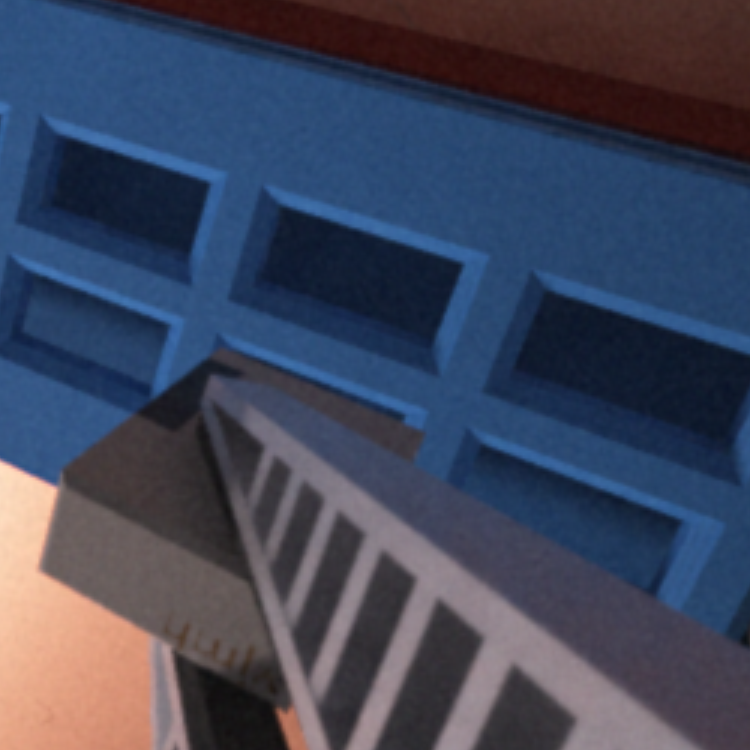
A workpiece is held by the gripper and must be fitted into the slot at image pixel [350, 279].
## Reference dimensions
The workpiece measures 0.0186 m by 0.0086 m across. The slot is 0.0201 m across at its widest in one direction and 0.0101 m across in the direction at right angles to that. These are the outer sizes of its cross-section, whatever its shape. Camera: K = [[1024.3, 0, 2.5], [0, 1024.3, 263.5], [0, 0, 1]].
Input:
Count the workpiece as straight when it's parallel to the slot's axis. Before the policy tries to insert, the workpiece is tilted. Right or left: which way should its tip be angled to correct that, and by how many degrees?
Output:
Left, 4 degrees
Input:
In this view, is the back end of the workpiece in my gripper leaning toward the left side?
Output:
Yes
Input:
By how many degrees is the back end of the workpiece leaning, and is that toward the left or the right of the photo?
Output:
4°, toward the left.
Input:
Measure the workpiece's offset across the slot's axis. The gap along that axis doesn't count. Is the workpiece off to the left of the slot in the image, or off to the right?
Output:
It's off to the right.
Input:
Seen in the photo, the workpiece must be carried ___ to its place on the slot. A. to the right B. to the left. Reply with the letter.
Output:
B
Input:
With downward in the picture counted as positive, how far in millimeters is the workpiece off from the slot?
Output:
+8.2 mm
